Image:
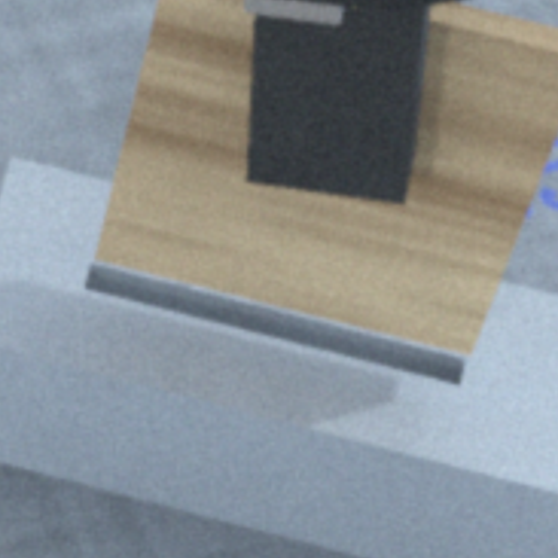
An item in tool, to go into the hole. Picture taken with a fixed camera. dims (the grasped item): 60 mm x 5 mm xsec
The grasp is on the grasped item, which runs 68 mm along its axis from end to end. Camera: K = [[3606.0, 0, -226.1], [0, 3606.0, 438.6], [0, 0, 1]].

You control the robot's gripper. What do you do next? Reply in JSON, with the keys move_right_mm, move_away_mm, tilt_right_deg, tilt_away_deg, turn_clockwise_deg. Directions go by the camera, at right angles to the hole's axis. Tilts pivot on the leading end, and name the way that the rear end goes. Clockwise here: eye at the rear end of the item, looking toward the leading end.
{"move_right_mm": -0.2, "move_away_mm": -0.2, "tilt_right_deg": 0, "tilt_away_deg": 0, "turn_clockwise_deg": 0}
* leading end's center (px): (284, 296)
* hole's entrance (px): (274, 323)
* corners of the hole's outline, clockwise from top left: (91, 262), (465, 359), (460, 385), (84, 288)
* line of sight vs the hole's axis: 40 degrees
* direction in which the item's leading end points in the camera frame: [-0.08, 0.59, 0.80]
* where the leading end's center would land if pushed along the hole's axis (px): (275, 323)
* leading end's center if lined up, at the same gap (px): (282, 297)
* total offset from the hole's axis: 0.2 mm
